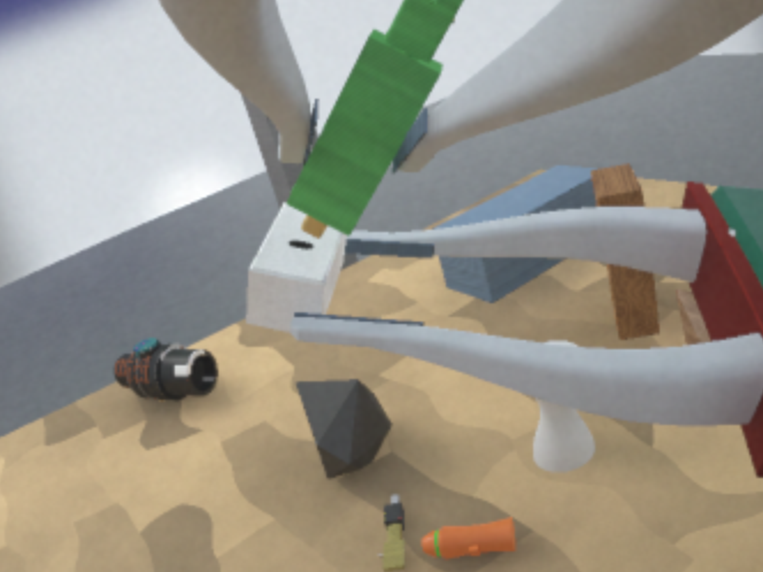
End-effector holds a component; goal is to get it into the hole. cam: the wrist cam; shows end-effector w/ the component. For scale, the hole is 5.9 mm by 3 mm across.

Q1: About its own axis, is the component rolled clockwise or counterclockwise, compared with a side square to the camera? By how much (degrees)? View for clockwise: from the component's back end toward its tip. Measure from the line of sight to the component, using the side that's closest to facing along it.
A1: Hard to tell from this view: somewhere between 31° clockwise and 14° counterclockwise. A closer look or another angle would help.
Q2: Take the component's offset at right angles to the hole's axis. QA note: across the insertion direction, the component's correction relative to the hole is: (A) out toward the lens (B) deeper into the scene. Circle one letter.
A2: B
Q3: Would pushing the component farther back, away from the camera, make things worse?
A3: No
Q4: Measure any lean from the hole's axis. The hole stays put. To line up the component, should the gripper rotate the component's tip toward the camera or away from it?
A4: Rotate the tip 2° toward the camera.
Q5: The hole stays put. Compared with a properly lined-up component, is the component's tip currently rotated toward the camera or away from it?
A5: The tip is rotated 2° away from the camera.
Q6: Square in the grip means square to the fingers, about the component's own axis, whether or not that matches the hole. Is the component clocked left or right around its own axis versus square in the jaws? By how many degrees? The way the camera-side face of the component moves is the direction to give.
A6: Unclear from this view: somewhere between 53° left and 7° left. A closer look or another angle would help.
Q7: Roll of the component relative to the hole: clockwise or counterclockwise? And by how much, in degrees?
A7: Unclear from this view: somewhere between 22° clockwise and 23° counterclockwise. A closer look or another angle would help.
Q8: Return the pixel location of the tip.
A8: (310, 232)
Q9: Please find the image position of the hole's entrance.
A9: (301, 244)
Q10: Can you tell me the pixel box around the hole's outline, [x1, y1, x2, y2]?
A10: [288, 240, 313, 249]
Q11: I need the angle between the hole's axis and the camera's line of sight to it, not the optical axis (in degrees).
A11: 57°
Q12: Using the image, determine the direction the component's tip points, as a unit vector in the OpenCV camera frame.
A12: [-0.39, 0.74, 0.55]
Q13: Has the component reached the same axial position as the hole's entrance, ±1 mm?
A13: No
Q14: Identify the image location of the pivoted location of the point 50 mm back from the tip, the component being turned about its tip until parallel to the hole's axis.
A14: (334, 6)
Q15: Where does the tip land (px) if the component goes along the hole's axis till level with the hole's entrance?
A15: (307, 267)
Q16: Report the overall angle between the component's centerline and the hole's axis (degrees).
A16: 19°
